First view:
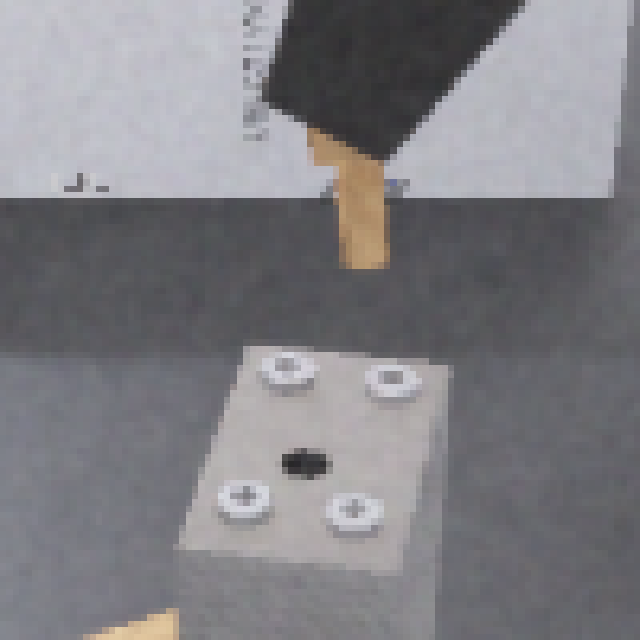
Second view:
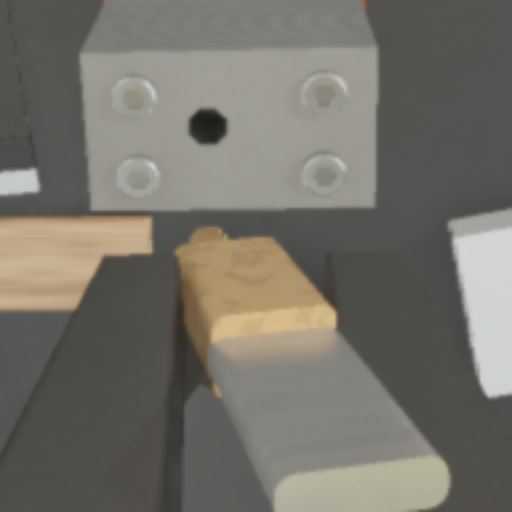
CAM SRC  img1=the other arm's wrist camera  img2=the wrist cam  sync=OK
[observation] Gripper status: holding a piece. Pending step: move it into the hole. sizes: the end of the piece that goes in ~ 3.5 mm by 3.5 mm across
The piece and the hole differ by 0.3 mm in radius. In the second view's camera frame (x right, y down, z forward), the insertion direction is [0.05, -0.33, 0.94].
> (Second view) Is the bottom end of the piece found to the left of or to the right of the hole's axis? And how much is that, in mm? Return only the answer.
Right, 1.1 mm

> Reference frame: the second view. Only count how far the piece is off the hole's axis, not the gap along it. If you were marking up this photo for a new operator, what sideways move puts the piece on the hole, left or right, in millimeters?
Left, 1.1 mm

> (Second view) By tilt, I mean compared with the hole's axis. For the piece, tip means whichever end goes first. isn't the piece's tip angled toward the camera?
no

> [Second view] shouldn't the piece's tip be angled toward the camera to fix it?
yes

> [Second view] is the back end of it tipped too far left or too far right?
right

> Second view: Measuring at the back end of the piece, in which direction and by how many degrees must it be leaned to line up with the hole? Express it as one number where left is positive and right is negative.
+12°

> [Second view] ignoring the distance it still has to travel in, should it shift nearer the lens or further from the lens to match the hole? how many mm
nearer the lens, 4.1 mm

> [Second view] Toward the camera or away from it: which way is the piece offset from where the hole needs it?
Away
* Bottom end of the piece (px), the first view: [366, 262]
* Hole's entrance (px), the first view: [305, 464]
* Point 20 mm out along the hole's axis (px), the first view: [312, 251]
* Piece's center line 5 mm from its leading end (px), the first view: [361, 199]
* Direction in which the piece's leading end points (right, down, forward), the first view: [0.11, 0.88, 0.45]
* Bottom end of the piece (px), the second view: [207, 244]
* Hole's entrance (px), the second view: [207, 127]
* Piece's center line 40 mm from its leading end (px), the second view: [335, 447]
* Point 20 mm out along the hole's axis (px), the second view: [199, 206]
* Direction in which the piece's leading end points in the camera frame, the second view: [-0.17, -0.17, 0.97]
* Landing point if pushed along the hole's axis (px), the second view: [214, 164]
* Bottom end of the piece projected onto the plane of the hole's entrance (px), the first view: [357, 465]

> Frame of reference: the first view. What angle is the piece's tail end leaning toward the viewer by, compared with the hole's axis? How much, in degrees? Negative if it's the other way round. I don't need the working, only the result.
-14

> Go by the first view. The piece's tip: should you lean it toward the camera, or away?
away
